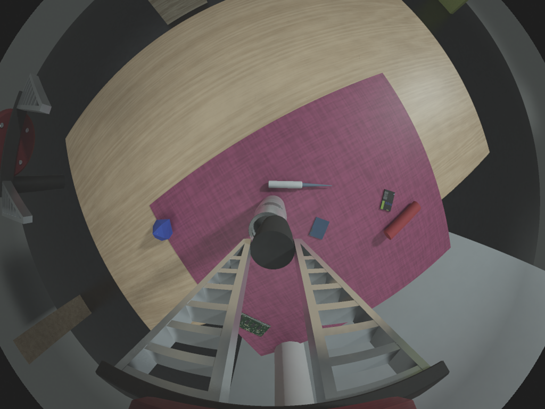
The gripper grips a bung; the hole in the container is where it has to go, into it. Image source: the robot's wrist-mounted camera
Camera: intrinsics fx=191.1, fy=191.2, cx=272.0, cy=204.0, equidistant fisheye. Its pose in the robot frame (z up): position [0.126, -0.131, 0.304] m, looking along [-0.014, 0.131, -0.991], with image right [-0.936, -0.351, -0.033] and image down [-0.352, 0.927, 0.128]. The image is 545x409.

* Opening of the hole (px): (267, 230)
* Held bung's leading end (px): (275, 228)
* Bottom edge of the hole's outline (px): (267, 245)
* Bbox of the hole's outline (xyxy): [251, 215, 282, 245]
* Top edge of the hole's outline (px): (267, 215)
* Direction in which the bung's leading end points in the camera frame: [0.07, -0.28, 0.96]
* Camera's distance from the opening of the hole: 16.2 cm
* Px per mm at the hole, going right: 1.2
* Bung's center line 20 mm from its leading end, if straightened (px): (274, 235)
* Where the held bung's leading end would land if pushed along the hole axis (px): (275, 225)

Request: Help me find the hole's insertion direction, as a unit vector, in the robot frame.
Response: [0.00, 0.00, -1.00]

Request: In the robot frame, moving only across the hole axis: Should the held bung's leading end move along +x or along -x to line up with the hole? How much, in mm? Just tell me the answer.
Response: 4.7 mm +x

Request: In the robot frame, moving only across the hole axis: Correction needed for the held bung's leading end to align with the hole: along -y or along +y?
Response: +y

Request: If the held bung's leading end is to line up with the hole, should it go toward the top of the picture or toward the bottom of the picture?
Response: Down

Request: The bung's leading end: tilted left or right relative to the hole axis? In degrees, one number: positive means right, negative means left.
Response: 2

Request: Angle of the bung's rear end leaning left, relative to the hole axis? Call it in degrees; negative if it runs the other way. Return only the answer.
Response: 2

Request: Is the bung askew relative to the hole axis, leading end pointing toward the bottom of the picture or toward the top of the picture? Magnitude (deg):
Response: 9° up

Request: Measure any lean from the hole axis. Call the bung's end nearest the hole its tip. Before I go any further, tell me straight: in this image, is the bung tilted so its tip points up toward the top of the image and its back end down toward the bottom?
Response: Yes

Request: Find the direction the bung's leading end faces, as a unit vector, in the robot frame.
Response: [0.02, -0.16, -0.99]

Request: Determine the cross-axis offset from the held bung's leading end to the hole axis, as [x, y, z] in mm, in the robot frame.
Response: [4.7, 7.3, 0.0]

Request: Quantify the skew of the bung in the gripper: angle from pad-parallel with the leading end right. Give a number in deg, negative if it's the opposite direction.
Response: 4
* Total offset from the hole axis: 8.7 mm
